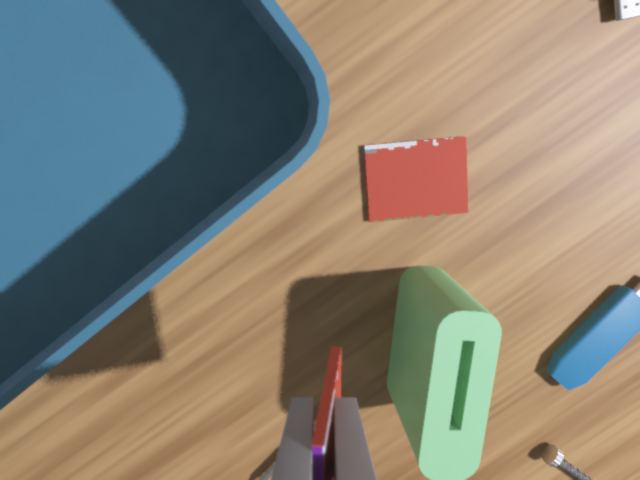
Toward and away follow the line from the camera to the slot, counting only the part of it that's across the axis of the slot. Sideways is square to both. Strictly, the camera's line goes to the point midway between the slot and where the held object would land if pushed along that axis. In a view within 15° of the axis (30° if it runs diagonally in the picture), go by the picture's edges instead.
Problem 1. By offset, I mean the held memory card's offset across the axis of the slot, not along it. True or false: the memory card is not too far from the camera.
True
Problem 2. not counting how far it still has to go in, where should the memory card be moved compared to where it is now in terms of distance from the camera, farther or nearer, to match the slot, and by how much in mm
farther, 20.9 mm
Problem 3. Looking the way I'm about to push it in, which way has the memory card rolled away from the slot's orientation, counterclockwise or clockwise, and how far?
Counterclockwise, 5.3°.
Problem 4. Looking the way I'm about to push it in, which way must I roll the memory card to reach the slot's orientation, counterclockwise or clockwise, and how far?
Clockwise, 5.3°.
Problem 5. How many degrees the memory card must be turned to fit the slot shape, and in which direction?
5.3° clockwise
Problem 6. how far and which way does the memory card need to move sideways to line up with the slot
27.9 mm right
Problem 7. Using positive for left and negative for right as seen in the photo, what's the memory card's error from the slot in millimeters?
+27.9 mm
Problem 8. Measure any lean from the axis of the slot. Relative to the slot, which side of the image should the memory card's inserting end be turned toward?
Left
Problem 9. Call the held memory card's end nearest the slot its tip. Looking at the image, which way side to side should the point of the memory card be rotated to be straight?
Left
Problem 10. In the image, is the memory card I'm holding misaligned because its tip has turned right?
Yes
